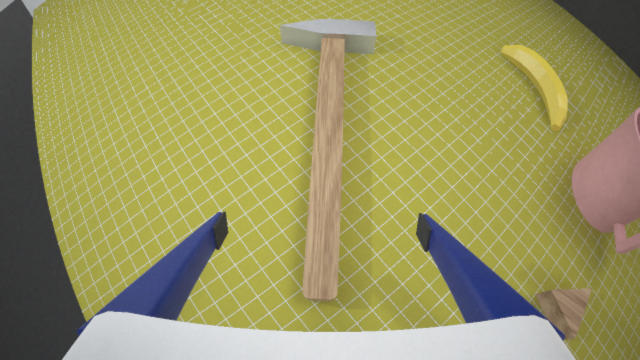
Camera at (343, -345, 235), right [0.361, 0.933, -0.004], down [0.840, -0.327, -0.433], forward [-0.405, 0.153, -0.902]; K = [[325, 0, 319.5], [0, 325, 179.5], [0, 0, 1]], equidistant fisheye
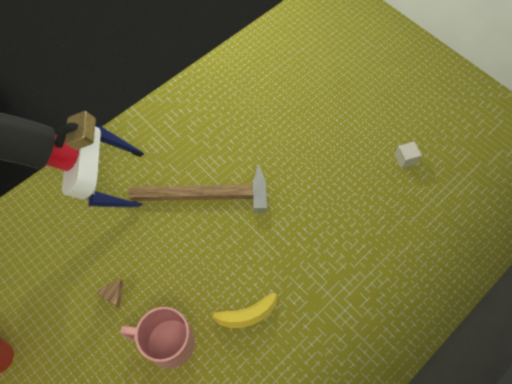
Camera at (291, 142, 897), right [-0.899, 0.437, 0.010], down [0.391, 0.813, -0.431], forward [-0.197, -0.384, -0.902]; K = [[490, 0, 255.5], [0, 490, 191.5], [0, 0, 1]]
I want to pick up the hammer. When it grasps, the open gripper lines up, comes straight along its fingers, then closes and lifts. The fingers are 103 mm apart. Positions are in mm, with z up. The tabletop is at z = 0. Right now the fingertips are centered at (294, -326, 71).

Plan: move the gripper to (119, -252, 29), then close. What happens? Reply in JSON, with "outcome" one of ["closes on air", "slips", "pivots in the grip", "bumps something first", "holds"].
{"outcome": "closes on air"}
